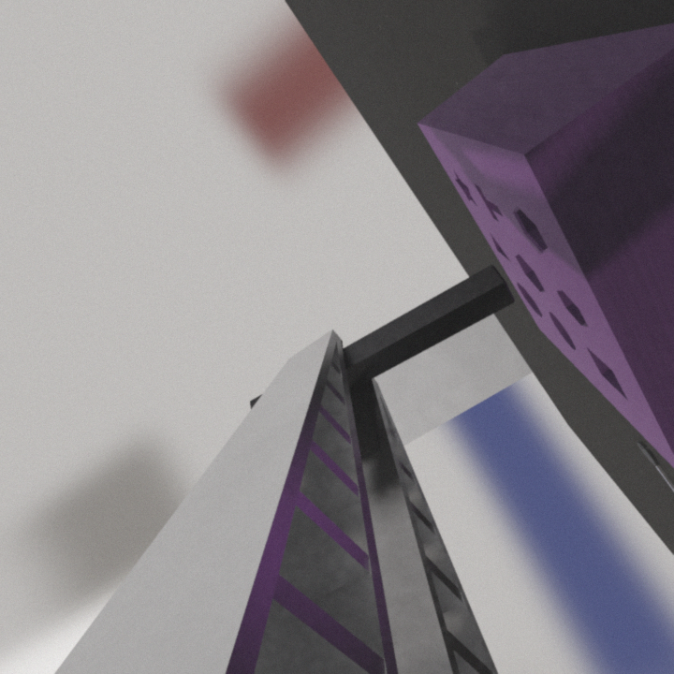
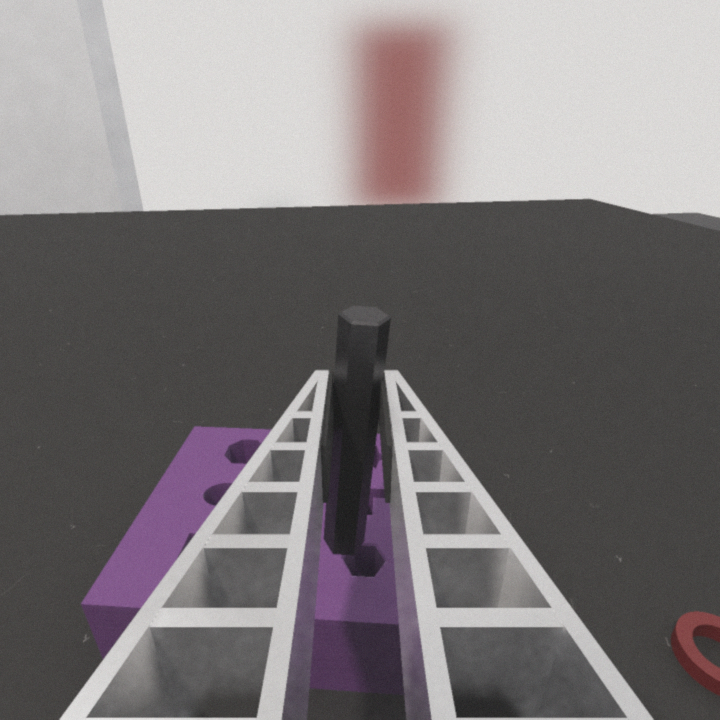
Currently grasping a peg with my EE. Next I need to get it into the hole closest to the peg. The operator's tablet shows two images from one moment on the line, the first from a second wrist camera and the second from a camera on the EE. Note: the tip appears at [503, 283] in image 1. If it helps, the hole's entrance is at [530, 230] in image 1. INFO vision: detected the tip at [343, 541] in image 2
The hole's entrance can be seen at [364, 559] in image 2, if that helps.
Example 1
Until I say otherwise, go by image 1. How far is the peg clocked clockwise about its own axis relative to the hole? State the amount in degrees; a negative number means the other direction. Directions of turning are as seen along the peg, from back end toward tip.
-4
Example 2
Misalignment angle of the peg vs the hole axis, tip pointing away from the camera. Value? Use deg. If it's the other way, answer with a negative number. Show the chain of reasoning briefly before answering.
If it were straight, the peg would be seen about 84° from end-on
It's seen about 82° from end-on
Its back end leans 84 - 82 = 2° towards the camera, so its tip points away from the camera
Answer: +2
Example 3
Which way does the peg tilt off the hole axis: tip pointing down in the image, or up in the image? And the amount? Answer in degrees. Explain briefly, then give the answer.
Tip at [503, 283]
30 mm back along its center line: [399, 340]
If it were straight, that would be at [404, 347]
The difference has a component of 7.9 px up in the image
At about 3.71 px/mm, that's 7.9 / 3.71 = 2.1 mm
Its back end leans asin(2.1 / 30) = 4° that way, so its tip points down in the image
Answer: Down, 4°
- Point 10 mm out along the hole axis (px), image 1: [494, 254]
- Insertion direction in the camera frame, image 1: [0.80, -0.55, -0.25]
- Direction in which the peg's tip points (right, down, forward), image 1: [0.84, -0.49, -0.22]
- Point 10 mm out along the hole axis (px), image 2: [364, 537]
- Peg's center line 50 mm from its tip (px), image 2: [356, 406]
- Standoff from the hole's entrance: 12.5 mm
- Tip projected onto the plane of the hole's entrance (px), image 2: [344, 569]
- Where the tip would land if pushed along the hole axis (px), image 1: [548, 254]
